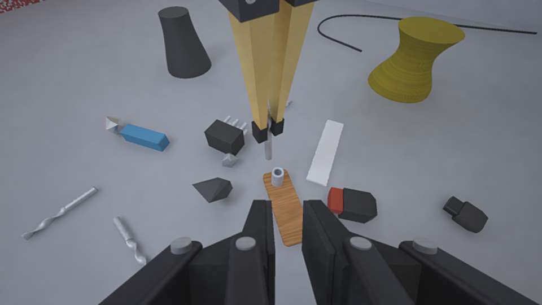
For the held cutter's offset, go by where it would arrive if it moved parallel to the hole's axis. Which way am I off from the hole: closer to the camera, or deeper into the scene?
Deeper into the scene.
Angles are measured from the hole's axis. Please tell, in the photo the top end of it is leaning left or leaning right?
left
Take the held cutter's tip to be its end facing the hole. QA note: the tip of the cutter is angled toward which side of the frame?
Right
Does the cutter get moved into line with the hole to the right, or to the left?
right
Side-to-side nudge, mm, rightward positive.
10 mm
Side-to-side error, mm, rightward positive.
-10 mm
